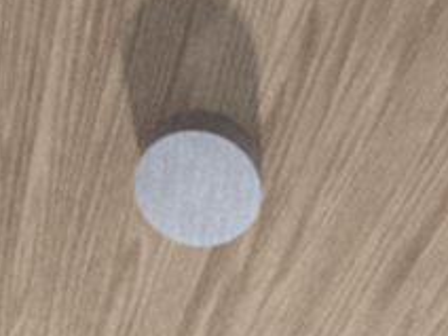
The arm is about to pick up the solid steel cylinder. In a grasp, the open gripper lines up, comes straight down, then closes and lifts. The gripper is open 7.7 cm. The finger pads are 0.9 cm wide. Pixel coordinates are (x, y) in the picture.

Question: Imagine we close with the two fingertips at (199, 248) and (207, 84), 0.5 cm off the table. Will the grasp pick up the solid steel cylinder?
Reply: Yes
